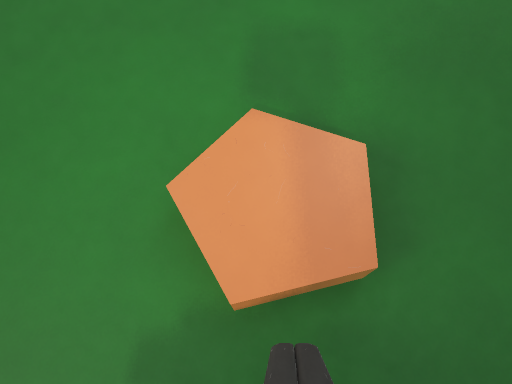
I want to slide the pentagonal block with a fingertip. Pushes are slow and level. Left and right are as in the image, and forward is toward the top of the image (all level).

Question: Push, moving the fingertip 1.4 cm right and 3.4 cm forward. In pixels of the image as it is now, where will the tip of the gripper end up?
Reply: (331, 237)

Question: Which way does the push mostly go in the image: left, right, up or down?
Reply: up

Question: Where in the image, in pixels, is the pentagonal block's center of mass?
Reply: (276, 203)

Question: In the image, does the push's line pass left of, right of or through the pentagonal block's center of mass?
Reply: Right of it

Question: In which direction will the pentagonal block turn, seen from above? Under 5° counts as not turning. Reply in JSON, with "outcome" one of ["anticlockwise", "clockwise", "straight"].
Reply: {"outcome": "anticlockwise"}

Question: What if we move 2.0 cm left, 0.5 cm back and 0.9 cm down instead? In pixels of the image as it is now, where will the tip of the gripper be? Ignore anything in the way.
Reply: (226, 366)

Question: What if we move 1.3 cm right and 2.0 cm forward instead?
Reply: (330, 277)
